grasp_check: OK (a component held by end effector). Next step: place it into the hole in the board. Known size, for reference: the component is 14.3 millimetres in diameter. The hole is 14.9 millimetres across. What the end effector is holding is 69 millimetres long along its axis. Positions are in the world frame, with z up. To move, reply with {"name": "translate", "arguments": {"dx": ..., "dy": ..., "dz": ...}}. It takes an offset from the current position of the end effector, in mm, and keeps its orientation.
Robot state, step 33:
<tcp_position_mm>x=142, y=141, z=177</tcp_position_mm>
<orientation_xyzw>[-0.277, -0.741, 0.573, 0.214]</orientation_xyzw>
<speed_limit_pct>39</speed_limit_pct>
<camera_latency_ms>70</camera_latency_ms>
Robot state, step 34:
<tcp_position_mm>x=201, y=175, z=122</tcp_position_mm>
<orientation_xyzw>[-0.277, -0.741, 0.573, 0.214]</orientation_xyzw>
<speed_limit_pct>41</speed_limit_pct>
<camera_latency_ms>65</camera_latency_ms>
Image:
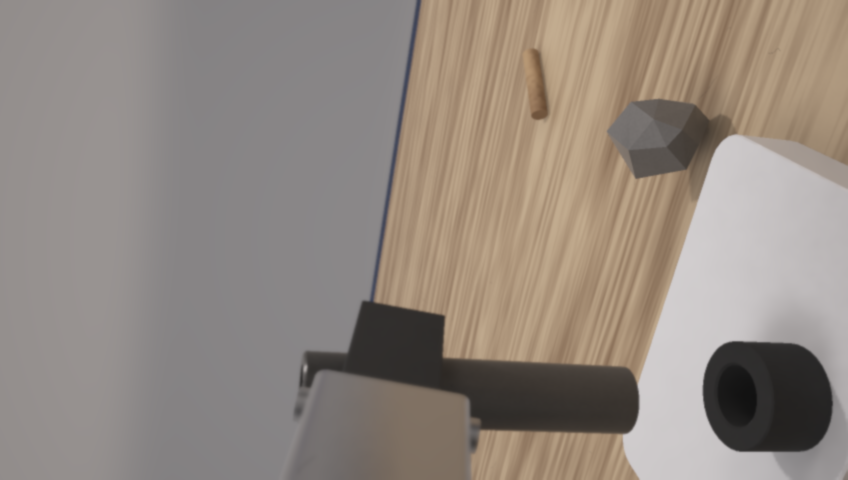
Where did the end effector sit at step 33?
x=142, y=141, z=177
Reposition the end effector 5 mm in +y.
{"name": "translate", "arguments": {"dx": 0, "dy": 5, "dz": 0}}
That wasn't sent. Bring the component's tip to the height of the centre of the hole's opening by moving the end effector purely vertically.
{"name": "translate", "arguments": {"dx": 0, "dy": 0, "dz": -37}}
